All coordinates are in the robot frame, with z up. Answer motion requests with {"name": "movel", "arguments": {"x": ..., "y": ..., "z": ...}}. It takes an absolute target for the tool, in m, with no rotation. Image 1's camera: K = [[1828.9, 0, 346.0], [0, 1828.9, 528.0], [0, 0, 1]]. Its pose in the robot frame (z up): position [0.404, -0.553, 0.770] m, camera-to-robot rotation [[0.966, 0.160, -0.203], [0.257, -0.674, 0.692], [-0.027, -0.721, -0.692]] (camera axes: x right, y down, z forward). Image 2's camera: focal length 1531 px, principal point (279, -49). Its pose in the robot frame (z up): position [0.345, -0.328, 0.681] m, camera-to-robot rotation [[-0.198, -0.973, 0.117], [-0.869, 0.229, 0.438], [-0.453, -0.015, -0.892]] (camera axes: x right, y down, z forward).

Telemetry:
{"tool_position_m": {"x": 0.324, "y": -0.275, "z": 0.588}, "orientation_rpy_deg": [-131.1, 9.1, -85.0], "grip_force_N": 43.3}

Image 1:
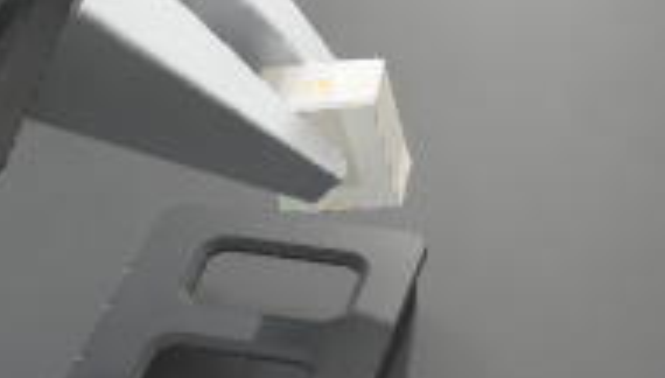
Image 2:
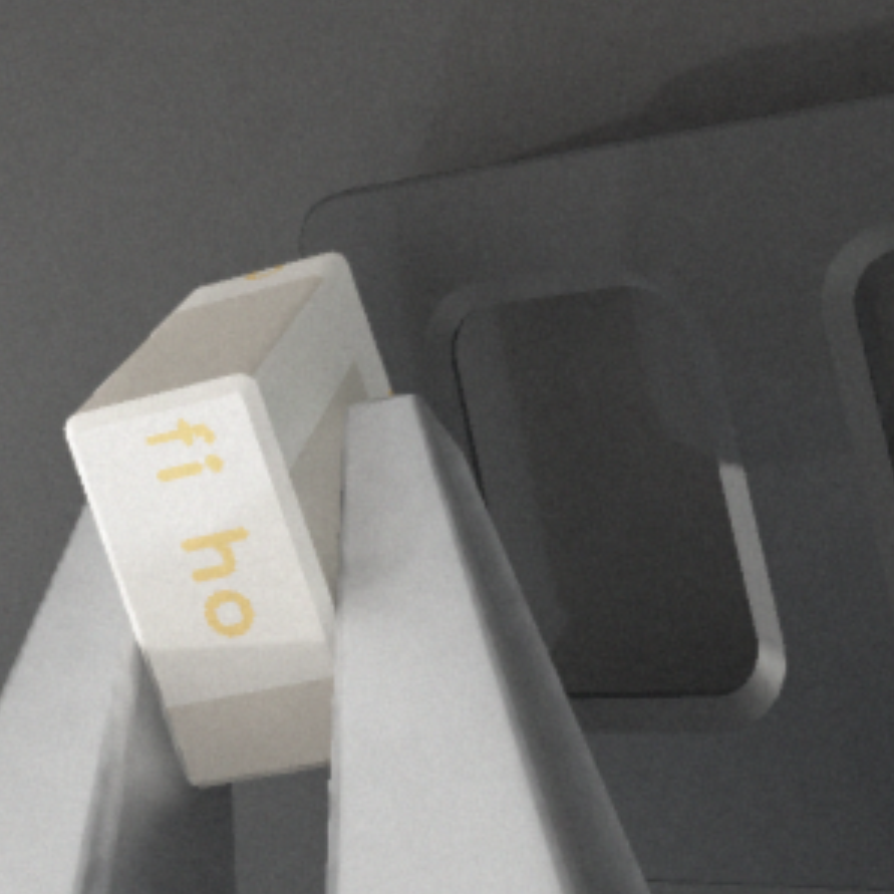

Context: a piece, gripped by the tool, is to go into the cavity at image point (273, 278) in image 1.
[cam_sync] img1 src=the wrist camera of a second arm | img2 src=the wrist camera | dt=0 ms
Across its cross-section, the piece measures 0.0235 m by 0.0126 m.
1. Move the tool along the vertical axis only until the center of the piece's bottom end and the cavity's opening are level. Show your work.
Now at {"x": 0.324, "y": -0.275, "z": 0.588}
Move by {"x": 0.000, "y": 0.000, "z": -0.011}
x: 0.324 + 0.000 = 0.324
y: -0.275 + 0.000 = -0.275
z: 0.588 - 0.011 = 0.577
=> {"name": "movel", "arguments": {"x": 0.324, "y": -0.275, "z": 0.577}}
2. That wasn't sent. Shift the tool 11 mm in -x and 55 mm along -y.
{"name": "movel", "arguments": {"x": 0.313, "y": -0.330, "z": 0.588}}
